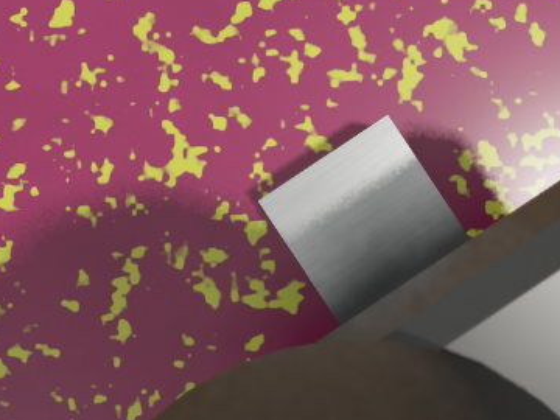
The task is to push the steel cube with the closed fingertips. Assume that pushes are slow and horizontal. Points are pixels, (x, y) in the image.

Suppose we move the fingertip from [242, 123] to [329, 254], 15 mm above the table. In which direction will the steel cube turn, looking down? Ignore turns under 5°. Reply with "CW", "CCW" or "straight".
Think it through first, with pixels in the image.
In the image, it goes mostly down.
The center of mass is at [371, 218].
The push's line passes left of the center of mass.
Pushing down, left of the center of mass, turns it counterclockwise.
Answer: CCW
